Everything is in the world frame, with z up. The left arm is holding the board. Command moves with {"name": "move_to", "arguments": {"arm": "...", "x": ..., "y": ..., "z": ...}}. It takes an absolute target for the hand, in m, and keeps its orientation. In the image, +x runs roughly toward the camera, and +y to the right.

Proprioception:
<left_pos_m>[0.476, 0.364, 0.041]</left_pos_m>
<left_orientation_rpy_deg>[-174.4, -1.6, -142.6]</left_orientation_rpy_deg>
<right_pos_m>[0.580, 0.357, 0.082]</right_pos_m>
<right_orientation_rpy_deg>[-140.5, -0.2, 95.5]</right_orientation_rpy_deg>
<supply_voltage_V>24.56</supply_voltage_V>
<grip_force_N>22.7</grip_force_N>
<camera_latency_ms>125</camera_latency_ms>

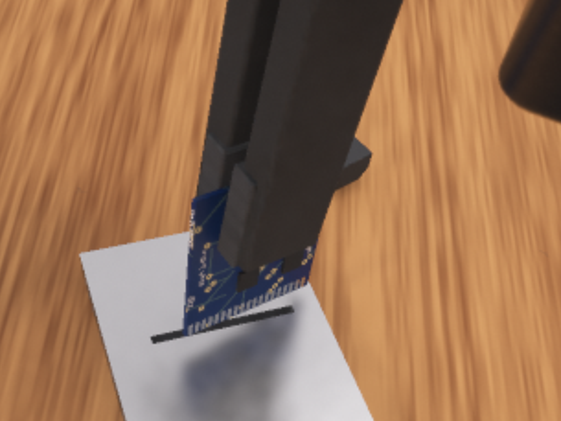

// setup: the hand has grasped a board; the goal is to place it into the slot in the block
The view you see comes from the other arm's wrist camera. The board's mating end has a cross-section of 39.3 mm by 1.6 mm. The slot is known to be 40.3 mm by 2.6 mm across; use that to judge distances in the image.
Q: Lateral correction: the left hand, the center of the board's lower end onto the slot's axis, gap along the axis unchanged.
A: {"name": "move_to", "arguments": {"arm": "left", "x": 0.478, "y": 0.358, "z": 0.041}}
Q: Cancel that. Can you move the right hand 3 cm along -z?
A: {"name": "move_to", "arguments": {"arm": "right", "x": 0.580, "y": 0.357, "z": 0.052}}
